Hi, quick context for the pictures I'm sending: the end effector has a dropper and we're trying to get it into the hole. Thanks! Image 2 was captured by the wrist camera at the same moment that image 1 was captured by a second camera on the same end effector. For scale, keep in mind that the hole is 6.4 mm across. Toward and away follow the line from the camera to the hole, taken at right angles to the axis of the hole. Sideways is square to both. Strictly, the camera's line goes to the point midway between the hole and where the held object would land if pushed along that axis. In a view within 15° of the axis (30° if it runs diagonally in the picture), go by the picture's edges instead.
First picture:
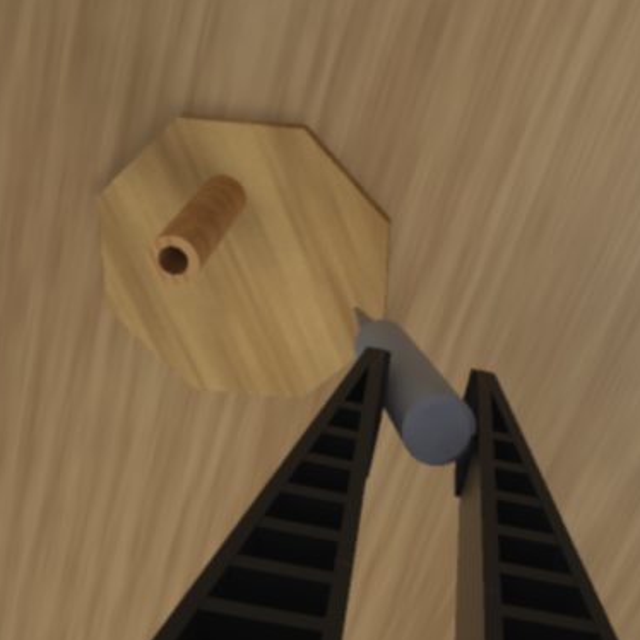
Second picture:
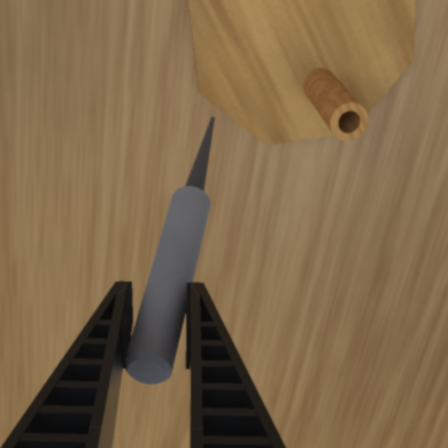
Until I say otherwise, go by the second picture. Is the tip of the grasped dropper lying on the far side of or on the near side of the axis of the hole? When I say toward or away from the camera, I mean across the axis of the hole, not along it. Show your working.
The second picture: tip at [212, 118], hole at [349, 122]
The first picture: tip at [356, 309], hole at [173, 260]
Let g be the gap along the axis, d the offset away from the second picture's camera, and s the offset to the right in the second picture
s ≈ -32.9 mm
In the second picture it looks -25.7 mm out along the axis: 0.37 g + 0.91 d + 0.19 s = -25.7
In the first picture it looks -15.7 mm out along the axis: 0.45 g - 0.45 d + 0.77 s = -15.7
Solving: g = 0.0 mm, d = -21.4 mm
So: Near side
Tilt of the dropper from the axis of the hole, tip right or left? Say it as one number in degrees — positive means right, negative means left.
+18
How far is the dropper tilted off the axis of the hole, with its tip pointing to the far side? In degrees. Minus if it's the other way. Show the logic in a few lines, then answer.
Tip at [212, 118]
50 mm back along its center line: [183, 231]
If it were straight, that would be at [228, 181]
The difference has a component of 26.2 px to the far side
At about 4.05 px/mm, that's 26.2 / 4.05 = 6.5 mm
Its tail end leans asin(6.5 / 50) = 7° that way, so its tip points to the near side
So: -7
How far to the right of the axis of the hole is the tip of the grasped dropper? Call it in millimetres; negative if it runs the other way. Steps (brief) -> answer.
Tip at [212, 118], hole at [349, 122]
Gap along the axis ≈ 0.3 mm
Pushed straight in, it lands at [212, 118]
Its miss has a component of 119.3 px left
Scale that way ≈ 3.63 px/mm
Offset = 119.3 / 3.63 = 32.9 mm
So: -32.9
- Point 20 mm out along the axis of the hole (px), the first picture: [144, 297]
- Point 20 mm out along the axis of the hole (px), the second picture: [366, 143]
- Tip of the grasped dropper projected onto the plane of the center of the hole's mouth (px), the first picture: [356, 309]
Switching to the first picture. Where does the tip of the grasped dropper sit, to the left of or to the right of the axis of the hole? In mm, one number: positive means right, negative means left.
+37.7
